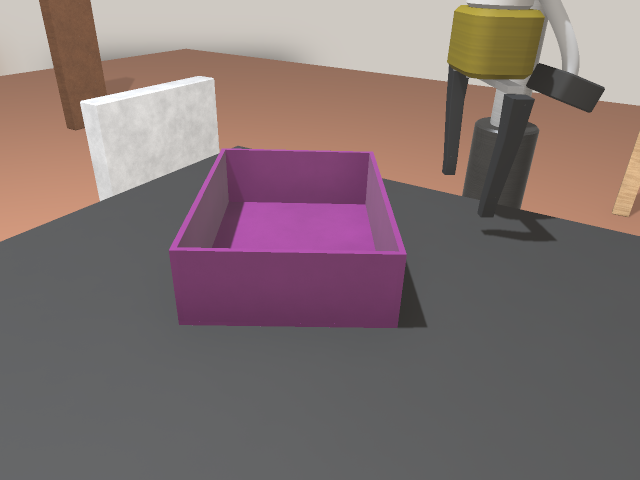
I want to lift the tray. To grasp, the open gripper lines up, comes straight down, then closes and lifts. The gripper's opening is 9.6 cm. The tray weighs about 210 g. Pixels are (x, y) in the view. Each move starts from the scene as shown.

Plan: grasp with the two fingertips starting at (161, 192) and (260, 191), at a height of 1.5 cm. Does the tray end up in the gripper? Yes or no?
No

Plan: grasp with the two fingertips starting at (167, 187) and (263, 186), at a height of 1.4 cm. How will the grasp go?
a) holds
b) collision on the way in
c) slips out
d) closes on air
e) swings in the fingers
d

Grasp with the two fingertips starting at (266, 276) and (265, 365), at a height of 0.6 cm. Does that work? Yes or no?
Yes

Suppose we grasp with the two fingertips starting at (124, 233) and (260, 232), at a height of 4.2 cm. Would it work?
Yes.

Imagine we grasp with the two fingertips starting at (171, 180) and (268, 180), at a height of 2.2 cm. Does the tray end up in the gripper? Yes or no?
No

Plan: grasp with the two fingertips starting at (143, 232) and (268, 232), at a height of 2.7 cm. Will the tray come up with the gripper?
Yes.

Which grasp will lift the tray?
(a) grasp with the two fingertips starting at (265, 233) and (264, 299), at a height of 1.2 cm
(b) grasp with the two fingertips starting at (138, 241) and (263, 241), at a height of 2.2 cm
(b)
